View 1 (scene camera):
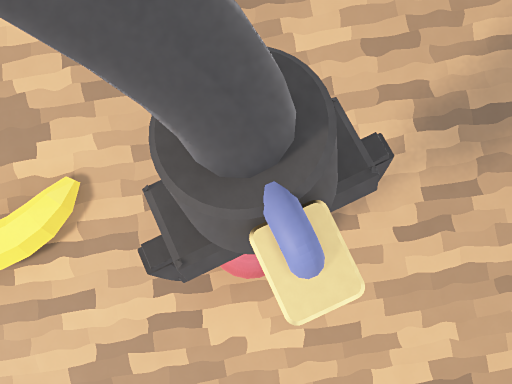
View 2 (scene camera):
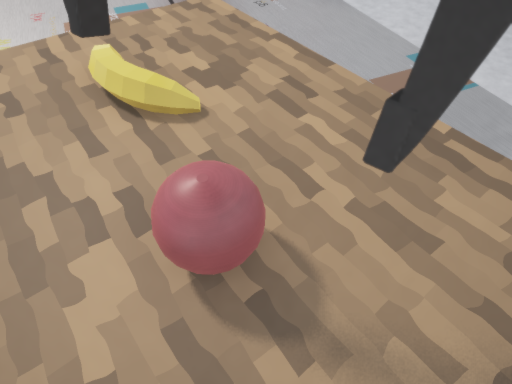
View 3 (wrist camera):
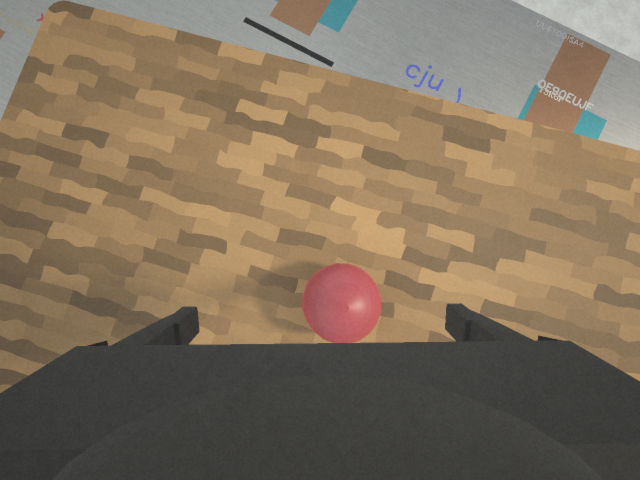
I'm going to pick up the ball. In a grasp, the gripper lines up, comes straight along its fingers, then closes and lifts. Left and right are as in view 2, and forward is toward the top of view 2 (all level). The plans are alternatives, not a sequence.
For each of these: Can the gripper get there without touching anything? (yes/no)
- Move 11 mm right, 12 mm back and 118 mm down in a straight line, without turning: no
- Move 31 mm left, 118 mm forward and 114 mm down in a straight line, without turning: no
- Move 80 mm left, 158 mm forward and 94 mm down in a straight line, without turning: no
